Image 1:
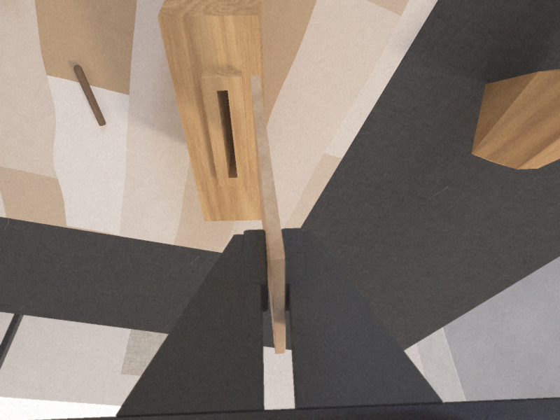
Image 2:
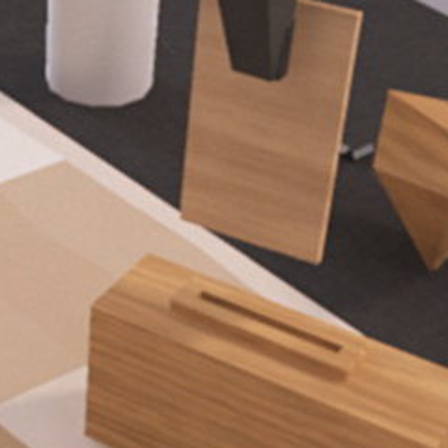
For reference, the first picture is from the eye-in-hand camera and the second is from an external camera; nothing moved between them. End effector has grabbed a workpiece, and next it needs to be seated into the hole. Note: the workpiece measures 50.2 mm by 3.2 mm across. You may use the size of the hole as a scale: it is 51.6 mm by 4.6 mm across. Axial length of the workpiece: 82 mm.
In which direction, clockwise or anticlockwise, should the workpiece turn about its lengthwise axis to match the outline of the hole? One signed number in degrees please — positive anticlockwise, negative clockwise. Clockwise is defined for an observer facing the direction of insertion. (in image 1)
-1

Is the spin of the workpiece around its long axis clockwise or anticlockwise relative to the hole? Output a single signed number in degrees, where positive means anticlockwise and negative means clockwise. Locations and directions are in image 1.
1

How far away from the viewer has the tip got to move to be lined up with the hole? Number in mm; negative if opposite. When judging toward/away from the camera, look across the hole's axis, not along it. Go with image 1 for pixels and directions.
18

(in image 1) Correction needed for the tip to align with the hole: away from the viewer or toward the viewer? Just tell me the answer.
away

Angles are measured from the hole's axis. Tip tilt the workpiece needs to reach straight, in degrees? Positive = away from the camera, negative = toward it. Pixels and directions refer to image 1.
-3°

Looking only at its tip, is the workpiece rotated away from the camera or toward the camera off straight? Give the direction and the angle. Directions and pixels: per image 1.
Away from the camera, 3°

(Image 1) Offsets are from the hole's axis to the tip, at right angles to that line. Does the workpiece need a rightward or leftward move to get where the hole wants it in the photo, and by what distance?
Leftward, 13 mm
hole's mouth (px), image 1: (228, 138)
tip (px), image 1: (258, 132)
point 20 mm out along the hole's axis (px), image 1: (225, 167)
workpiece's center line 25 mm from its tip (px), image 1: (262, 172)
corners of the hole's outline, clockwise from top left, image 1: (216, 90), (227, 90), (237, 177), (228, 177)
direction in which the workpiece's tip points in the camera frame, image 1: [-0.10, -0.72, 0.69]
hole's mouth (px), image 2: (267, 321)
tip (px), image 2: (248, 239)
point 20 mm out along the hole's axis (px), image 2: (275, 271)
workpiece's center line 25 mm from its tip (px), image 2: (257, 171)
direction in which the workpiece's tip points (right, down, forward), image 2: [-0.05, 0.83, 0.55]
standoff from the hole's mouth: 17 mm
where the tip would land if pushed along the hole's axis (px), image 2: (242, 281)
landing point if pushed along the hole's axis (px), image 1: (258, 107)

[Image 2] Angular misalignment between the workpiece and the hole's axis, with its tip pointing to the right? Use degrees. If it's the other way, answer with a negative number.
1

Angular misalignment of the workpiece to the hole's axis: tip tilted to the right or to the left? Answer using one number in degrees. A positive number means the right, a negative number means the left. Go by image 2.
1
